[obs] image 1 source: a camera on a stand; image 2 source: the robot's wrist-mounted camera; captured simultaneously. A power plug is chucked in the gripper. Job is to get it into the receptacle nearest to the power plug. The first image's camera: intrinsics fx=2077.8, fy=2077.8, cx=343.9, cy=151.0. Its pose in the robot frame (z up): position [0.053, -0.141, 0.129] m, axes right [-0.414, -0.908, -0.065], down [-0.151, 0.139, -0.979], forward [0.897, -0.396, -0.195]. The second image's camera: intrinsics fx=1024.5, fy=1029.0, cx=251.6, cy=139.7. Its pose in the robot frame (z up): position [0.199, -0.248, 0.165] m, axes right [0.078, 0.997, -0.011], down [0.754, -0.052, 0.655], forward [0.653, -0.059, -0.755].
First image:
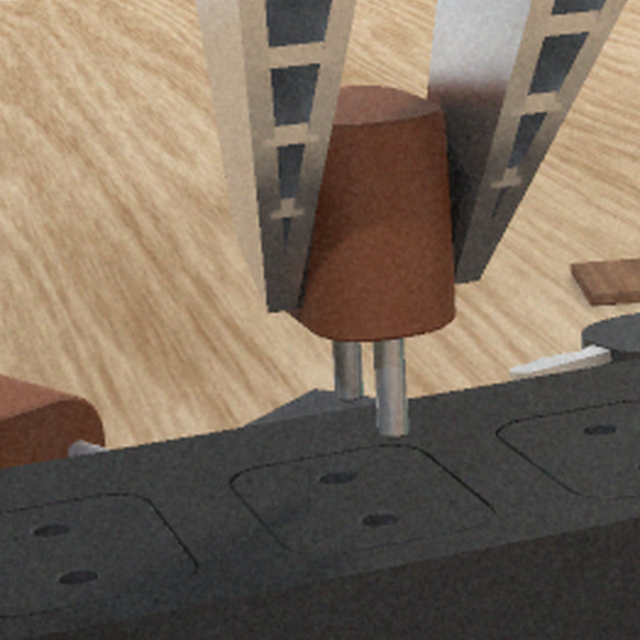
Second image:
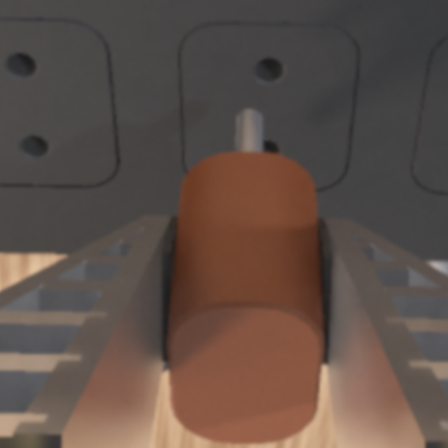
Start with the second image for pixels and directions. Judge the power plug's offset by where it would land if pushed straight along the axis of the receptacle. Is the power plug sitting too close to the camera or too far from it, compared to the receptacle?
Too far
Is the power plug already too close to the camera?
No
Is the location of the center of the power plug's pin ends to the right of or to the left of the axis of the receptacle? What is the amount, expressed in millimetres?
3.2 mm left
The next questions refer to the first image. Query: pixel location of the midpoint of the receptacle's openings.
(357, 496)
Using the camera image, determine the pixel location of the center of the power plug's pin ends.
(371, 415)
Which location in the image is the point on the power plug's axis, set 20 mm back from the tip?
(362, 283)
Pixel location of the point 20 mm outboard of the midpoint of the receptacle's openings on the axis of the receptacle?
(349, 365)
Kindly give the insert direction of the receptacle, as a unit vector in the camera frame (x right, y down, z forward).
[0.06, 0.98, 0.19]
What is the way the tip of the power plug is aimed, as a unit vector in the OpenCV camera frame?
[0.06, 0.98, 0.19]
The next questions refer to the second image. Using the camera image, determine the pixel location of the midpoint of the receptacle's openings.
(267, 112)
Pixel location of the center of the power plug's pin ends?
(248, 159)
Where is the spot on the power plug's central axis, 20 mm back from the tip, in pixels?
(247, 243)
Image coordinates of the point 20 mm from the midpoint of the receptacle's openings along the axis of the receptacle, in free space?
(267, 189)
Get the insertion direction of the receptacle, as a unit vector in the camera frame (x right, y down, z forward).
[0.01, -0.66, 0.76]
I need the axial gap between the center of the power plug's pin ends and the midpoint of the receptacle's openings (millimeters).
11.5
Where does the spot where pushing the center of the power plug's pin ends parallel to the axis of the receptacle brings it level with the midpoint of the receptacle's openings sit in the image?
(249, 117)
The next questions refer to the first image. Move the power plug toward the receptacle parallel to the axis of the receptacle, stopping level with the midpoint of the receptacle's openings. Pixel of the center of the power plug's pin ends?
(376, 490)
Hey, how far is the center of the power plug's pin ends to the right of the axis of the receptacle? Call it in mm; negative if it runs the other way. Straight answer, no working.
2.7
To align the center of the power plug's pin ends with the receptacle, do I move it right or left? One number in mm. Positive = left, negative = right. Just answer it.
2.7
